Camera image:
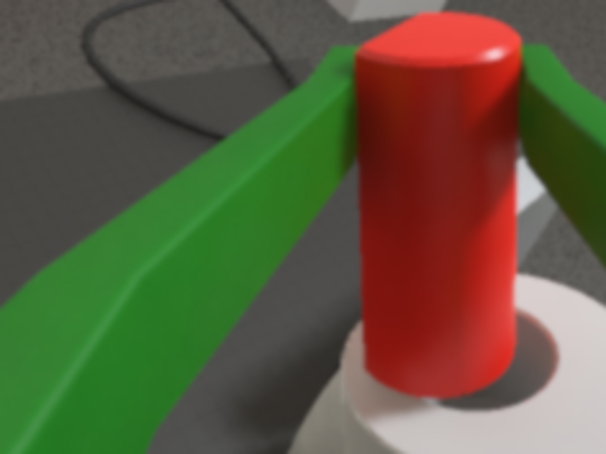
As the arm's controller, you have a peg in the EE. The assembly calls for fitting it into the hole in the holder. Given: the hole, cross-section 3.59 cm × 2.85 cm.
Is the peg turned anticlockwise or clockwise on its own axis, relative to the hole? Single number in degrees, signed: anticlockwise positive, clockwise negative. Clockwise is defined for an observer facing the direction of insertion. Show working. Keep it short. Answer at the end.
Across its tip, its midline runs from x=384, y=330 to x=487, y=361
Matched to the hole, that would run from x=386, y=328 to x=486, y=363
So it's rolled about 4° anticlockwise
So: +4
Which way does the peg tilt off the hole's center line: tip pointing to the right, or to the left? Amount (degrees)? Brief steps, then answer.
Tip at x=434, y=345
50 mm back along its center line: x=433, y=132
If it were straight, that would be at x=431, y=131
The difference has a component of 1.3 px to the right
At about 4.88 px/mm, that's 1.3 / 4.88 = 0.3 mm
Its tail end leans asin(0.3 / 50) = 0° that way
So: 0 deg
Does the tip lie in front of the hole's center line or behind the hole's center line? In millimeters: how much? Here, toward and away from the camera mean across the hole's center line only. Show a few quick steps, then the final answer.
Tip at x=434, y=345, hole at x=472, y=348
Gap along the axis ≈ 0.9 mm
Pushed straight in, it lands at x=434, y=349
Its miss has a component of 0.9 px toward the viewer
Scale that way ≈ 3.0 px/mm
Offset = 0.9 / 3.0 = 0.3 mm
So: 0.3 mm in front
